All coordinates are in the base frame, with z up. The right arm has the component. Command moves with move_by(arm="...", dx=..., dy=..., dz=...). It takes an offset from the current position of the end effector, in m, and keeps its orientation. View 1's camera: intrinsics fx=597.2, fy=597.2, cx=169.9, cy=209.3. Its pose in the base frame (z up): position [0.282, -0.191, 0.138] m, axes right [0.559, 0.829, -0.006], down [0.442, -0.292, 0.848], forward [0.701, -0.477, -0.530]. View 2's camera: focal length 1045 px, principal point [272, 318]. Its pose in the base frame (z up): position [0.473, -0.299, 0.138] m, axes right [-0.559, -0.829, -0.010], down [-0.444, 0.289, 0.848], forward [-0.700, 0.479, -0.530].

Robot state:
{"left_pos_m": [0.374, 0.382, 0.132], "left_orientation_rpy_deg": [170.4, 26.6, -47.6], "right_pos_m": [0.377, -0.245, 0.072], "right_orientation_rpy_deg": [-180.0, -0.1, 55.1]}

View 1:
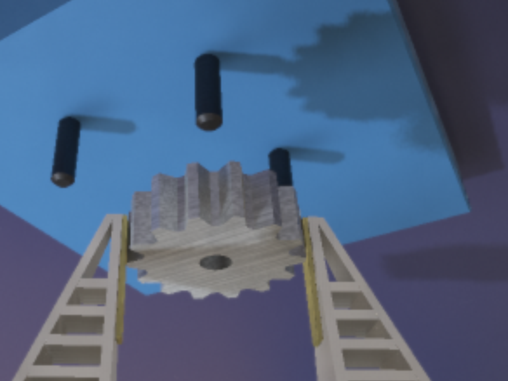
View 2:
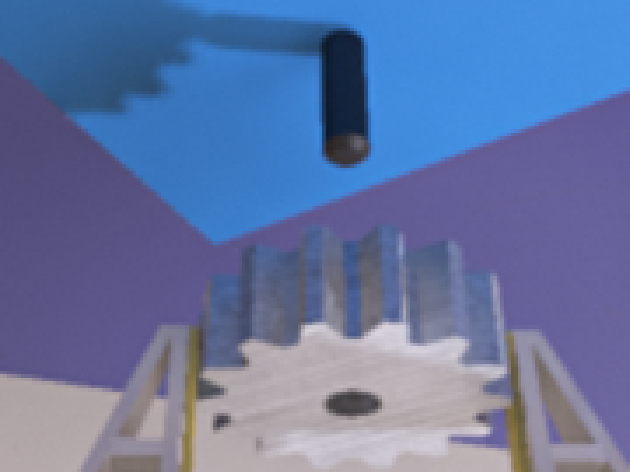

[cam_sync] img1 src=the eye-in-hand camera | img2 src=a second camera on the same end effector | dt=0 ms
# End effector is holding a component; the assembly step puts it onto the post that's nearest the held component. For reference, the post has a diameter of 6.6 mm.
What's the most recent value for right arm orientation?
[-180.0, -0.1, 55.1]
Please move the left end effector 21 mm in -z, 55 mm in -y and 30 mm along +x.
move_by(arm="left", dx=0.030, dy=-0.055, dz=-0.021)
